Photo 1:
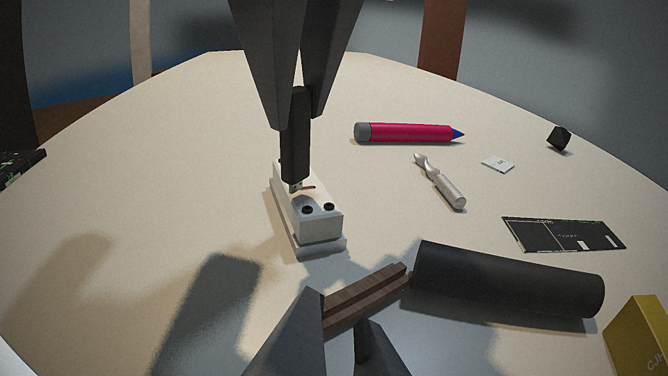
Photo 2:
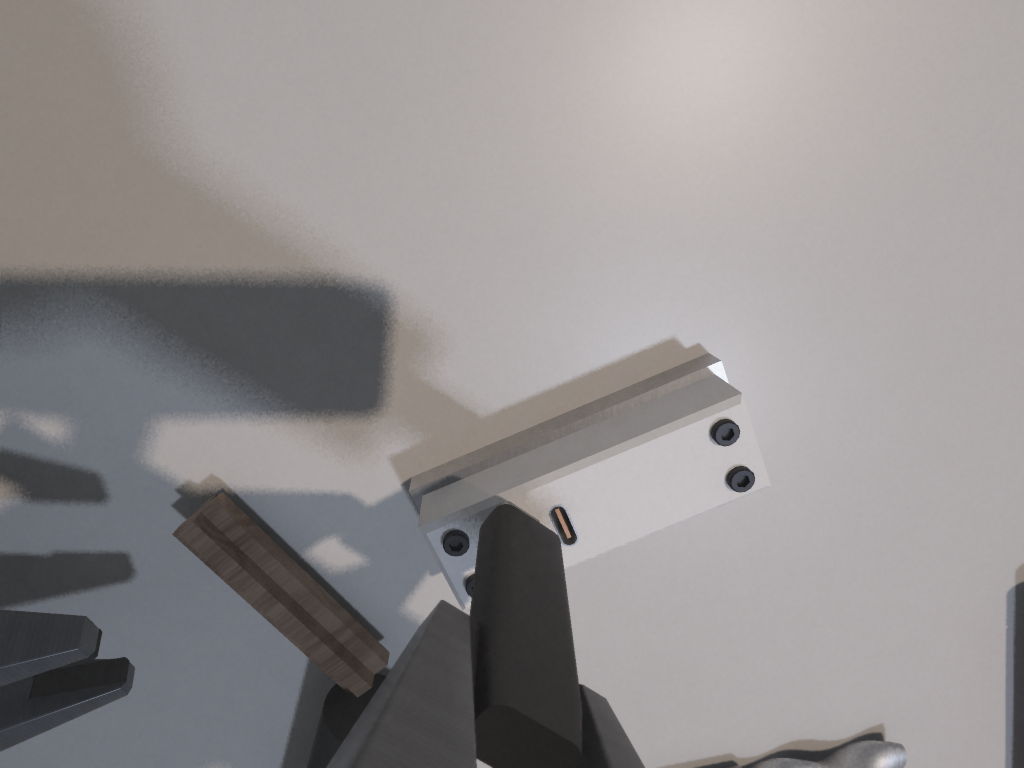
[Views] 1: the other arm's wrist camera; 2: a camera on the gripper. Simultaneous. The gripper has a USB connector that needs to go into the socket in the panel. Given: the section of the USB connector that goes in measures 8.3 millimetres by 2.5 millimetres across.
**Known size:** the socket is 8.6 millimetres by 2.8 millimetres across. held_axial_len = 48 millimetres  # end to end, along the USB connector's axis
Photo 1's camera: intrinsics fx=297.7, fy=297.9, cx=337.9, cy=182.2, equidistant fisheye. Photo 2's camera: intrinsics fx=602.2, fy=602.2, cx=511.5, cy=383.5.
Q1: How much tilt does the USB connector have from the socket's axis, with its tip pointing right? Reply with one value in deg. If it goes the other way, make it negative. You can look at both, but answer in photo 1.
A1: 1.0

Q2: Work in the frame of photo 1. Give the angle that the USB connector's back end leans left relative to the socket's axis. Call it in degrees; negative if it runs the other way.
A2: 1.0

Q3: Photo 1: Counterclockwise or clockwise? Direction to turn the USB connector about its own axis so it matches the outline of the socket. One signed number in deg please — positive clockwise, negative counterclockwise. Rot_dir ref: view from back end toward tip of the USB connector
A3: 31.6

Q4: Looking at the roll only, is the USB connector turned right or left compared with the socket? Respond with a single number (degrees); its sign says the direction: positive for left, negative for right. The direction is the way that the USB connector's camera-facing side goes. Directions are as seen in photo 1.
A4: -31.6

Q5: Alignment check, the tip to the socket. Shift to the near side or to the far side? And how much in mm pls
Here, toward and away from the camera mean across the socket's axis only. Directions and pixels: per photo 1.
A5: 8 mm to the far side

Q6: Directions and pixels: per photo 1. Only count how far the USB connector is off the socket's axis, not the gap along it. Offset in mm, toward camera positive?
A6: 8 mm

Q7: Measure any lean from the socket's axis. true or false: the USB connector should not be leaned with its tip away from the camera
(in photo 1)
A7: true
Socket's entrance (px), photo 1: (307, 188)
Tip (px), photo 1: (295, 190)
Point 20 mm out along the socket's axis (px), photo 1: (308, 150)
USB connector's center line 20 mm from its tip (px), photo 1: (295, 152)
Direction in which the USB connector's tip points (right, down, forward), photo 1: [-0.06, 0.83, 0.55]
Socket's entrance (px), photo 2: (563, 525)
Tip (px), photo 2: (520, 515)
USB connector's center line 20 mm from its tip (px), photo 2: (520, 582)
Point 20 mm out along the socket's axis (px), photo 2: (583, 592)
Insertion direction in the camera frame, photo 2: [-0.07, -0.29, 0.95]
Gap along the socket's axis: 3 mm
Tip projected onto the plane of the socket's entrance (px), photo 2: (518, 506)
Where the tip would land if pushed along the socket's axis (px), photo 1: (295, 196)

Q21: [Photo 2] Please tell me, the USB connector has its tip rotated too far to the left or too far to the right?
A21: Too far to the right.

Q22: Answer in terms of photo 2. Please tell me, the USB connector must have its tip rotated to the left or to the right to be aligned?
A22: To the left.
